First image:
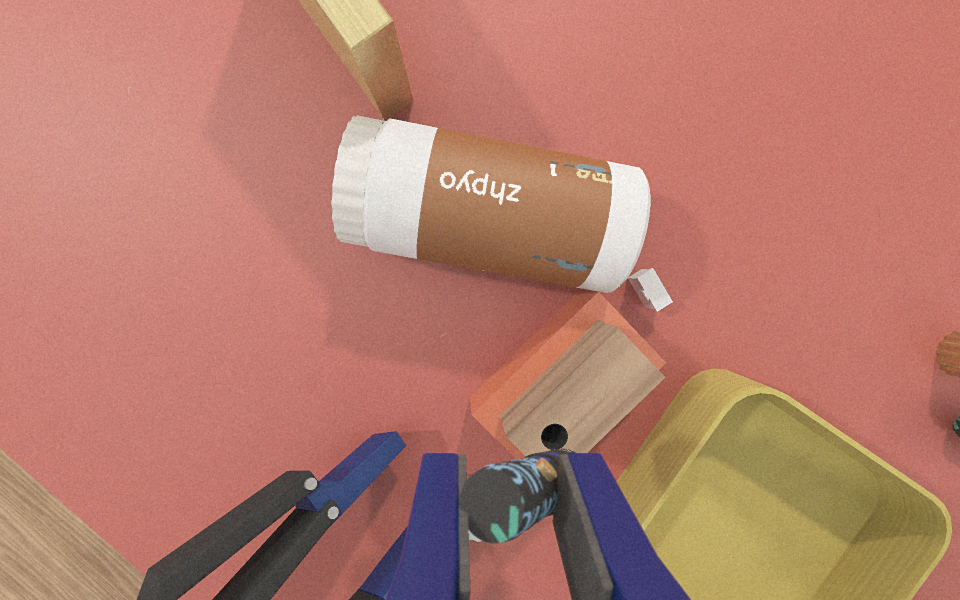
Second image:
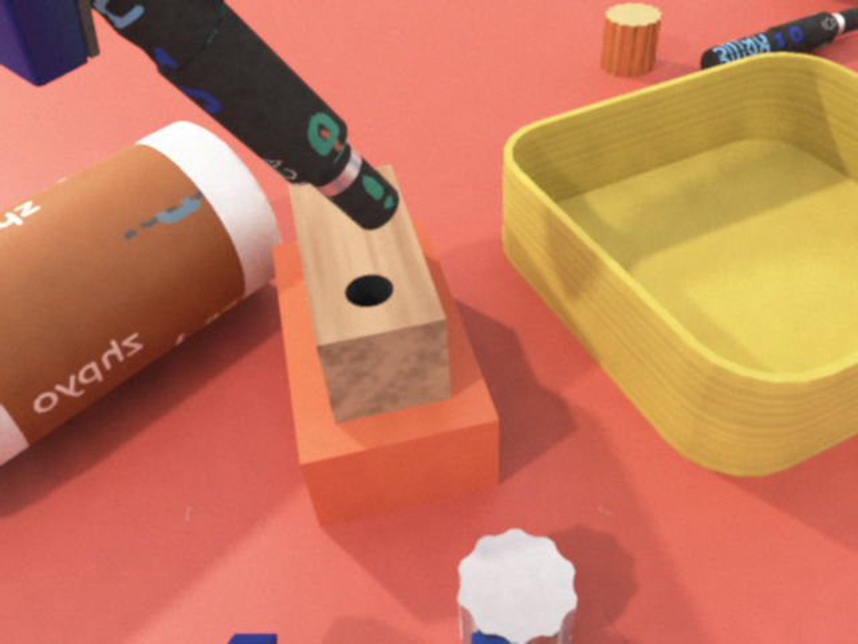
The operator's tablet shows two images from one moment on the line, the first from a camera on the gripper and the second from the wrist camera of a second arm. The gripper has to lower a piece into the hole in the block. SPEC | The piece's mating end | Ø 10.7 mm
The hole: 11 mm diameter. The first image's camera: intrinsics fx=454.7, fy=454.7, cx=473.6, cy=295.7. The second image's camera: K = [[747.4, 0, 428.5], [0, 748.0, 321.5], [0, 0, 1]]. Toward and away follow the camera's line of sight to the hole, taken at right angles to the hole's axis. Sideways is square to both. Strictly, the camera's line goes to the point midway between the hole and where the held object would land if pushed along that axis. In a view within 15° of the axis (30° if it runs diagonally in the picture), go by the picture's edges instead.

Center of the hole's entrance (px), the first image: (554, 436)
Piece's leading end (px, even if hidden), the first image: (576, 468)
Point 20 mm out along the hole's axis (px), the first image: (566, 458)
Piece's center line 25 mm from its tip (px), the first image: (560, 475)
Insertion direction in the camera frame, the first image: [-0.05, -0.08, 1.00]
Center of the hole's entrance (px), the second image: (369, 290)
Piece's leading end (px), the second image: (379, 209)
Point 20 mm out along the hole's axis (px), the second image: (357, 218)
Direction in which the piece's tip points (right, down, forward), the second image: [0.55, 0.44, 0.71]
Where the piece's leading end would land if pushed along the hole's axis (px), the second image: (389, 286)
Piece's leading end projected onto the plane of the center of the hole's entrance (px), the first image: (562, 444)
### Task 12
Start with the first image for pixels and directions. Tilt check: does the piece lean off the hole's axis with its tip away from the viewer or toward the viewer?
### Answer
Away
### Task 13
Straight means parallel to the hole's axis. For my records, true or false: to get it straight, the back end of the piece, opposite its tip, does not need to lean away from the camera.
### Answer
False
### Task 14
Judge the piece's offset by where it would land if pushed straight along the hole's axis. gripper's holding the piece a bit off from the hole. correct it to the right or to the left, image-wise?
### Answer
to the left
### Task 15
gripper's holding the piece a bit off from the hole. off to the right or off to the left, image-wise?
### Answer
to the right
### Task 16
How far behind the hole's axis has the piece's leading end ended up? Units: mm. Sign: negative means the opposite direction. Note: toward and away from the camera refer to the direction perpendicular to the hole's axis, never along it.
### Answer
4.5
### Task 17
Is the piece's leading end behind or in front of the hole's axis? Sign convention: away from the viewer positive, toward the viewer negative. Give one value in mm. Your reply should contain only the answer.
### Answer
4.5
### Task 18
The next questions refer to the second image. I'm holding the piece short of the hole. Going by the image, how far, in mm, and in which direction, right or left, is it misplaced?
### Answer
4.6 mm, right
